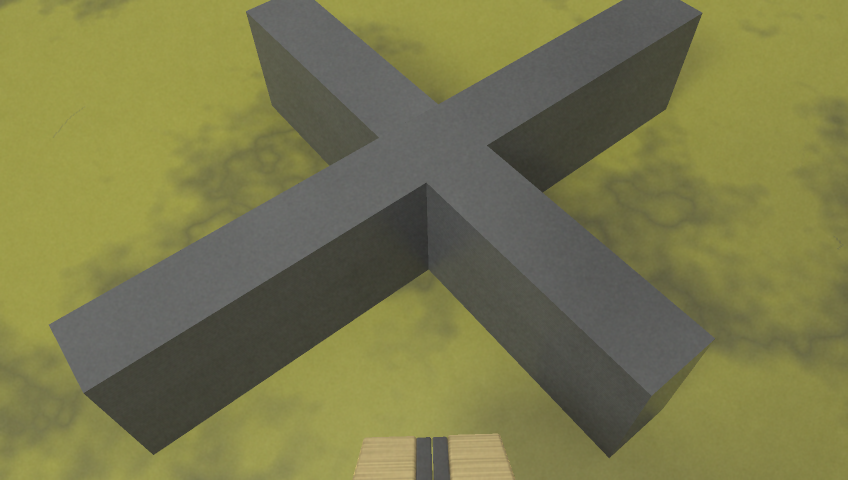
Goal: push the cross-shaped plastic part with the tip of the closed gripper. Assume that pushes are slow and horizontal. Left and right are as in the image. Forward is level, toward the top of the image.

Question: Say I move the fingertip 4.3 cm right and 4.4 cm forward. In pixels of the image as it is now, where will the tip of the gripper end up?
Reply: [641, 244]

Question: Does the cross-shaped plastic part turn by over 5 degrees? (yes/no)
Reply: yes

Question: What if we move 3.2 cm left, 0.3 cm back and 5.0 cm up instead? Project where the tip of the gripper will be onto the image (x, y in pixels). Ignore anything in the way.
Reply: [120, 341]

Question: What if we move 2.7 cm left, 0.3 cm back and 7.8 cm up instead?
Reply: [28, 160]

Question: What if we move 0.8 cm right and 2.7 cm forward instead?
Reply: [472, 317]

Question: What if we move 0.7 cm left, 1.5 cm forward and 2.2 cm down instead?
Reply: [398, 419]

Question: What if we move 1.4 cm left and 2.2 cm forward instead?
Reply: [355, 342]
